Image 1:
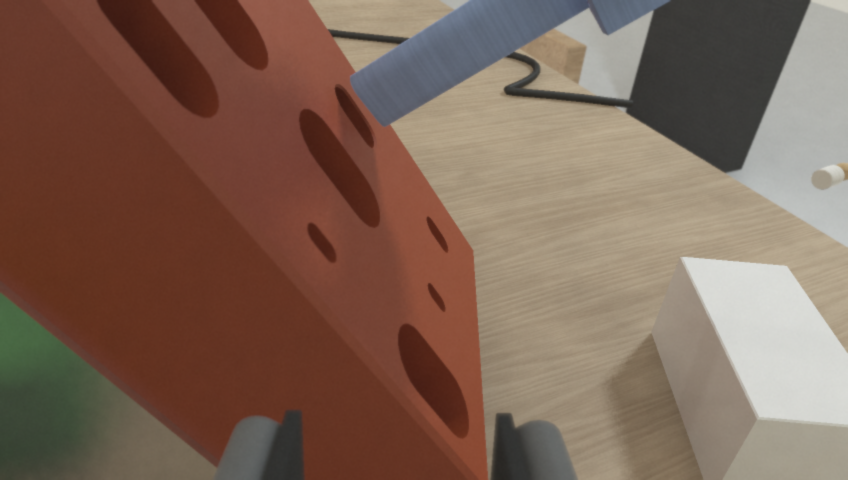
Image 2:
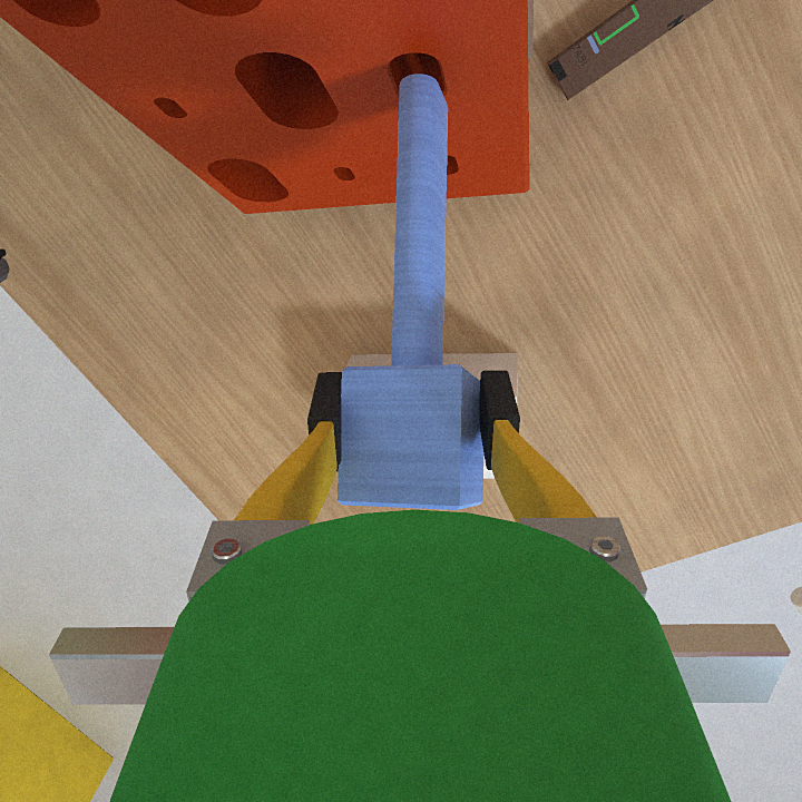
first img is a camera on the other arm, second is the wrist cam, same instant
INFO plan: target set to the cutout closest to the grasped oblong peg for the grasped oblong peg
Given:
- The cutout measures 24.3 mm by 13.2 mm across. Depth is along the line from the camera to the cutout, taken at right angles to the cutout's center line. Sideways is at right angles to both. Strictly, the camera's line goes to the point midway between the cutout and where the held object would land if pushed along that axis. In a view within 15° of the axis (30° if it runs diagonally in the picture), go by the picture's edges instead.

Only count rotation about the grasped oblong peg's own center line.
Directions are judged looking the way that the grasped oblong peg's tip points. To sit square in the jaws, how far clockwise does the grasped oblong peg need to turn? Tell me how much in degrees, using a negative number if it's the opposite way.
16

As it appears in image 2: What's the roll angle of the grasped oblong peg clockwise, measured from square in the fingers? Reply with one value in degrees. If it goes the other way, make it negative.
-16

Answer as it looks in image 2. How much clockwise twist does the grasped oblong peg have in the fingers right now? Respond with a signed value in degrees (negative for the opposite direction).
-16
